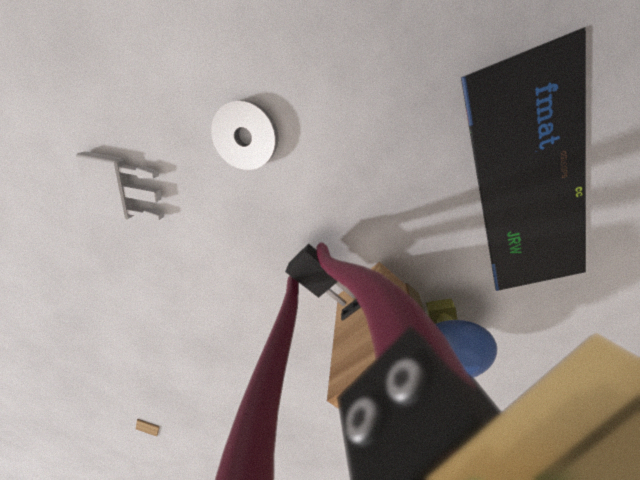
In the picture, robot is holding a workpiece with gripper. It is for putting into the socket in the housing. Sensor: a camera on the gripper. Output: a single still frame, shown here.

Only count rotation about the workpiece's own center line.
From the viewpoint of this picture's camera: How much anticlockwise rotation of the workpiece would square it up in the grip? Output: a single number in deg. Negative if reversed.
16
